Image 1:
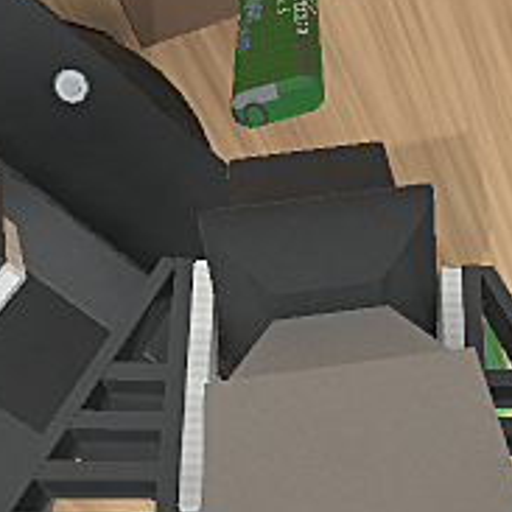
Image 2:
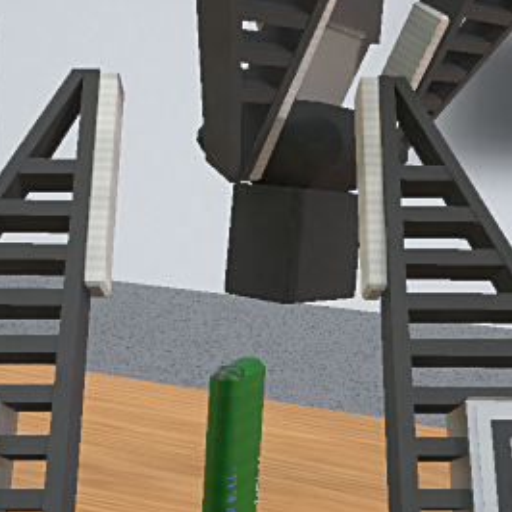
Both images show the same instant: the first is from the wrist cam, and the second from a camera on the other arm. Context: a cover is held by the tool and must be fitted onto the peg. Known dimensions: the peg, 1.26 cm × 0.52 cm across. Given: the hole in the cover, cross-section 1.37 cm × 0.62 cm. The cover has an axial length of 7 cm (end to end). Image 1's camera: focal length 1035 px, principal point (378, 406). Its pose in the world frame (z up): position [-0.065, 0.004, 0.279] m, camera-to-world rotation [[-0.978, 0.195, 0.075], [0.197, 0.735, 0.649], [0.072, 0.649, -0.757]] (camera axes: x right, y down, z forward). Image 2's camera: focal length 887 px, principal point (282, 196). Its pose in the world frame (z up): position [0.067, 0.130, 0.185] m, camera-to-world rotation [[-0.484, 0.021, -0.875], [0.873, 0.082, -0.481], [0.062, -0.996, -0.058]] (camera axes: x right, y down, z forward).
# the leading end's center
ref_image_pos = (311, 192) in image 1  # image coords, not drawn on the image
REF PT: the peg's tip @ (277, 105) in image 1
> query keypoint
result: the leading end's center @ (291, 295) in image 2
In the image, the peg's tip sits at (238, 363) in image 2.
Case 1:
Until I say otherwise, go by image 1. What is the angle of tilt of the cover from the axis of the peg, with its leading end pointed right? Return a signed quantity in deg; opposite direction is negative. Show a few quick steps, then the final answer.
Leading end at (311, 192)
50 mm back along its center line: (354, 461)
If it were straight, that would be at (323, 466)
The difference has a component of 30.3 px right
At about 11.17 px/mm, that's 30.3 / 11.17 = 2.7 mm
Its tail end leans asin(2.7 / 50) = 3° that way, so its leading end points left
Final answer: -3
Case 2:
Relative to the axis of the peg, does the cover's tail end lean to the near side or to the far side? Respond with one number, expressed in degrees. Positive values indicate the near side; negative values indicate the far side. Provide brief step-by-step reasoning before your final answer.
Leading end at (311, 192)
50 mm back along its center line: (354, 461)
If it were straight, that would be at (323, 466)
The difference has a component of 3.9 px to the near side
At about 8.09 px/mm, that's 3.9 / 8.09 = 0.5 mm
Its tail end leans asin(0.5 / 50) = 1° that way, so its leading end points to the far side
Final answer: +1
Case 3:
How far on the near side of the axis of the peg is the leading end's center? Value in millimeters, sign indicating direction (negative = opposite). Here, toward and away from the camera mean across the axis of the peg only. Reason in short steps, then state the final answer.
Image 1: leading end at (311, 192), peg at (277, 105)
Image 2: leading end at (291, 295), peg at (238, 363)
Let g be the gap along the axis, d the offset away from image 1's camera, and s the offset to the right in image 1
s ≈ 4.1 mm
In image 1 it looks 10.3 mm out along the axis: 0.41 g + 0.91 d - 0.03 s = 10.3
In image 2 it looks 10.7 mm out along the axis: 0.97 g - 0.17 d + 0.17 s = 10.7
Solving: g = 11.4 mm, d = 6.3 mm
Final answer: -6.3
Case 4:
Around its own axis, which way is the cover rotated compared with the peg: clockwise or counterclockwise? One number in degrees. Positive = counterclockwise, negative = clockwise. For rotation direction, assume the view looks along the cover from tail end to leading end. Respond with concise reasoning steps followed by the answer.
Across its leading end, its midline runs from (234, 201) to (387, 182)
Matched to the peg, that would run from (238, 214) to (384, 169)
So it's rolled about 11° clockwise
Final answer: -11
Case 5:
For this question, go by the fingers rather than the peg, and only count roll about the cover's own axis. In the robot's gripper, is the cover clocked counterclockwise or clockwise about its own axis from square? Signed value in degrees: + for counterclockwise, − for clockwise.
+7
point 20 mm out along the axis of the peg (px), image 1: (277, 179)
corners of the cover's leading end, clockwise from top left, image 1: (227, 158), (384, 139), (390, 223), (242, 242)
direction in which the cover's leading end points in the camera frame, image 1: [-0.13, -0.64, 0.76]
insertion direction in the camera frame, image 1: [-0.07, -0.65, 0.76]
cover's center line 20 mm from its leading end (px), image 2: (303, 165)
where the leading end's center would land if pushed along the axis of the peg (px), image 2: (286, 368)
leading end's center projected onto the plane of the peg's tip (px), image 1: (309, 150)
